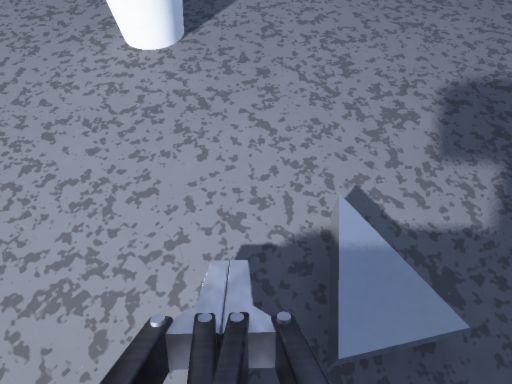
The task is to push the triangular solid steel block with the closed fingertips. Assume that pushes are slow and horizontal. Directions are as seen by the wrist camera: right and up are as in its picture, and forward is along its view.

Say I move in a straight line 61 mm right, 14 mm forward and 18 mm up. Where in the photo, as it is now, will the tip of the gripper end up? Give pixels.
(354, 230)

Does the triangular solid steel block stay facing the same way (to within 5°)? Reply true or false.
false
